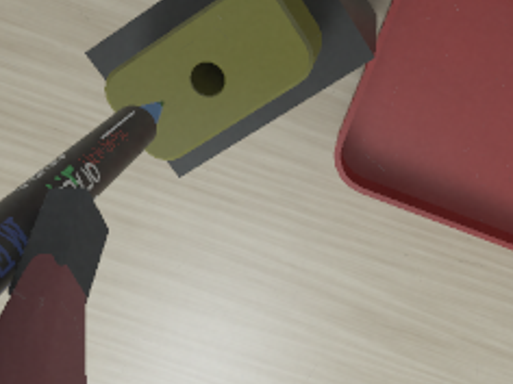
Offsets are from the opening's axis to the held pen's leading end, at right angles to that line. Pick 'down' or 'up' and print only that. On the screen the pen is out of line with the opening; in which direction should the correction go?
down
